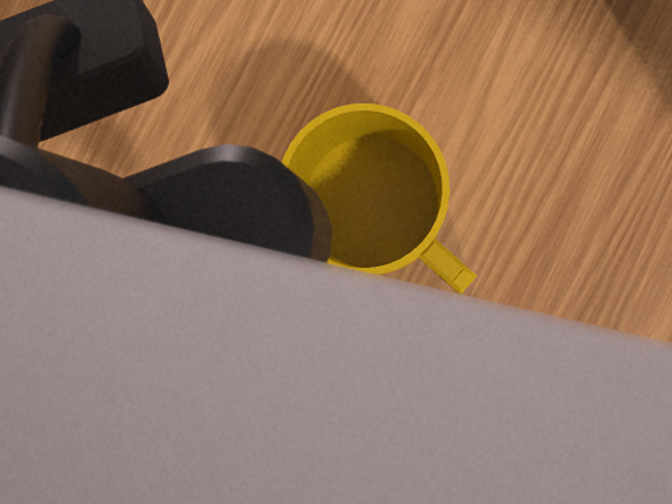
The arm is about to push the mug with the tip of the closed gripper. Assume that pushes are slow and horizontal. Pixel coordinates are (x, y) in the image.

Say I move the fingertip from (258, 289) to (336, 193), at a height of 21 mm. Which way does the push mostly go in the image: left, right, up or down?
up

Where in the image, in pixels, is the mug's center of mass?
(377, 205)

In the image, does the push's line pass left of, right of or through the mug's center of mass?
Left of it

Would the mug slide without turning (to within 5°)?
No
